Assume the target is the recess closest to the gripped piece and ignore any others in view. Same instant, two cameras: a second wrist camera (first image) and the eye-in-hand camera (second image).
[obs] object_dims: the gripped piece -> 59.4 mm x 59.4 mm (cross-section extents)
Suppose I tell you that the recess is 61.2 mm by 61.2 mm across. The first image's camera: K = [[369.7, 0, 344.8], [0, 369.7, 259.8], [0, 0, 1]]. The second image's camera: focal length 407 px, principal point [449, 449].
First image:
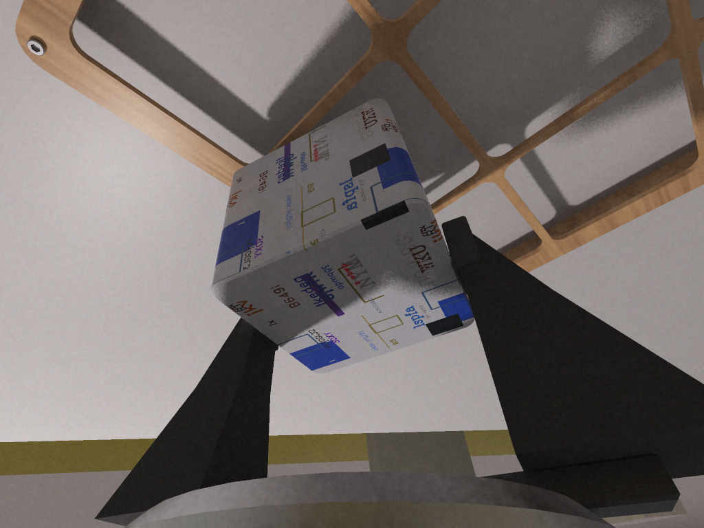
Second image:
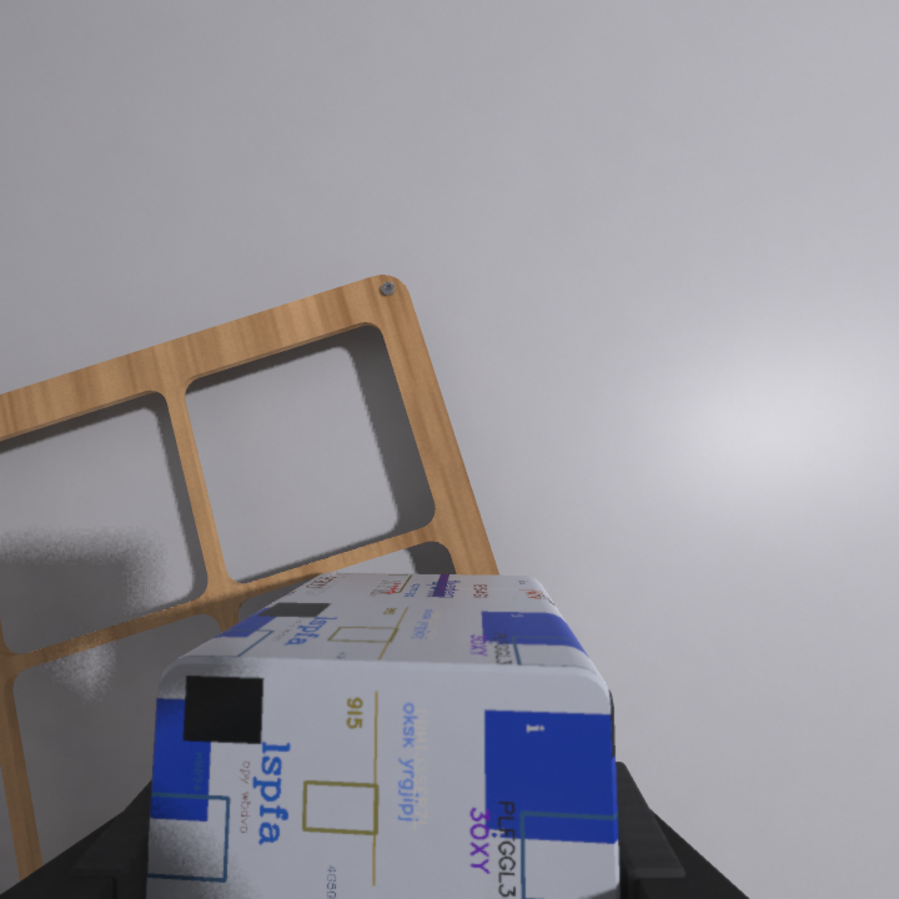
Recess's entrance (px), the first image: [376, 175]
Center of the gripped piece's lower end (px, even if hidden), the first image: [340, 198]
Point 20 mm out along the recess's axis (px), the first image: [384, 209]
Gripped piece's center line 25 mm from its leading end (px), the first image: [347, 244]
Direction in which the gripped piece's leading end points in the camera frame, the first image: [-0.10, -0.73, 0.68]
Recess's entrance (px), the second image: [368, 684]
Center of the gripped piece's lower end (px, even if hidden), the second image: [425, 695]
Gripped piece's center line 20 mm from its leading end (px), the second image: [412, 747]
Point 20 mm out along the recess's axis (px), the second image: [346, 728]
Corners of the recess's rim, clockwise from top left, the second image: [229, 604], [444, 535], [517, 770], [286, 843]
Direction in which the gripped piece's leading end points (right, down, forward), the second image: [0.06, 0.08, 0.99]
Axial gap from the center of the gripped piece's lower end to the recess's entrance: 5 mm
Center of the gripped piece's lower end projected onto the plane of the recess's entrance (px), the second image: [426, 686]
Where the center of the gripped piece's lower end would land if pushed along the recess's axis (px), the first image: [339, 190]
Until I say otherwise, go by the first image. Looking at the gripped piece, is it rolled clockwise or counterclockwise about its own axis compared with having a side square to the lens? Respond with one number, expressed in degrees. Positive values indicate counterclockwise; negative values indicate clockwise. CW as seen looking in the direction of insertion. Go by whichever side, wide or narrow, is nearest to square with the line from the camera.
+20
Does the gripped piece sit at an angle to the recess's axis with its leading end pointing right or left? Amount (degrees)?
1° left
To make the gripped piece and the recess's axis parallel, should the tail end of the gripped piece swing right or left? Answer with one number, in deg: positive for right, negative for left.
-1
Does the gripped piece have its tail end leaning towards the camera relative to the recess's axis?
Yes
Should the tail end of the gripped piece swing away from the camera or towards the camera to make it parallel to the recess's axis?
Away
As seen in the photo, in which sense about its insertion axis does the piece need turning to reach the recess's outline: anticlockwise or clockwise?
anticlockwise
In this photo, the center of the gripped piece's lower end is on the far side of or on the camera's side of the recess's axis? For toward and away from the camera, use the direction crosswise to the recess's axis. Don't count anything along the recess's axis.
Far side
